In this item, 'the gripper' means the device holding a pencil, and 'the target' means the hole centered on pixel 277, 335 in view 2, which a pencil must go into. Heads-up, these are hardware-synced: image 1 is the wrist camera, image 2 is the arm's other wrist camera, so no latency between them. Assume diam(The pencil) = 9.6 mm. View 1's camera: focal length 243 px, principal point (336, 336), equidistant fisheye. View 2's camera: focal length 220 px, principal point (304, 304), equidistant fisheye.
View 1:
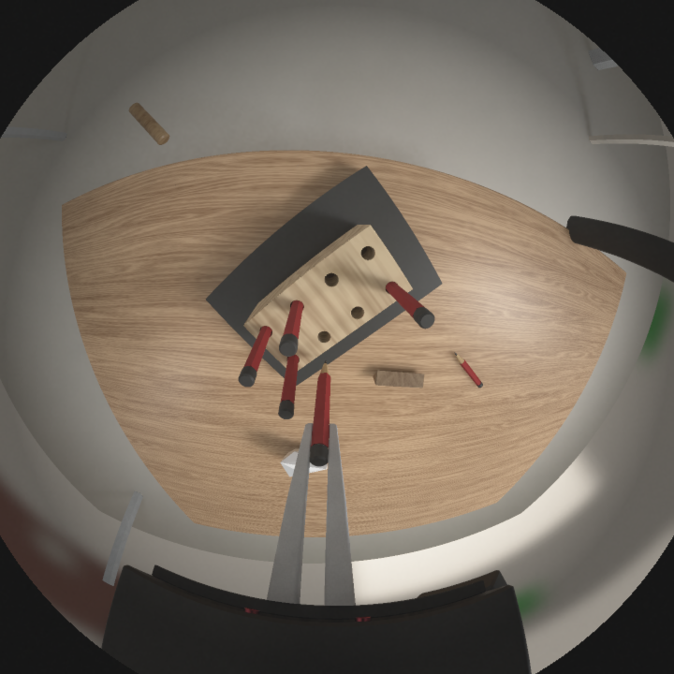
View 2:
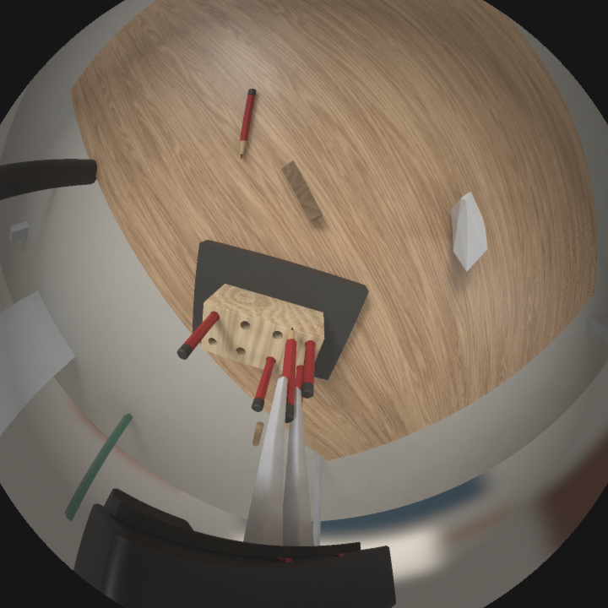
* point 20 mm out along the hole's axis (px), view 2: (274, 347)
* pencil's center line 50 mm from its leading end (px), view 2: (289, 366)

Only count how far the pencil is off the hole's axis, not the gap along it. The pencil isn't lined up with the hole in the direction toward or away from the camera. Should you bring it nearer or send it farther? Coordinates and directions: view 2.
Farther

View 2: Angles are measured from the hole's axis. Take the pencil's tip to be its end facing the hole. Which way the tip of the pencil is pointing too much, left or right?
It points too much to the left.
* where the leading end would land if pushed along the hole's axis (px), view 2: (292, 325)
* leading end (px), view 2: (292, 327)
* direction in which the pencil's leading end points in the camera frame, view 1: [0.00, -0.46, 0.89]

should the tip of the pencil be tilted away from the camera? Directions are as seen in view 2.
yes

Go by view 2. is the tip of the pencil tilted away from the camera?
no

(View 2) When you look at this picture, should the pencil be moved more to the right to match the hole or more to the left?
left
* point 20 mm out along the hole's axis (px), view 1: (324, 349)
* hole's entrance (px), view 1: (323, 337)
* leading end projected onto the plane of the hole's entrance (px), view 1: (325, 357)
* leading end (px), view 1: (325, 360)

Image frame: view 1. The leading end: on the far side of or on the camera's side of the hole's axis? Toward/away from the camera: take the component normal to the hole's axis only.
far side

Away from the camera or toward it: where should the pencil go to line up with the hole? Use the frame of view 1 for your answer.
Toward it
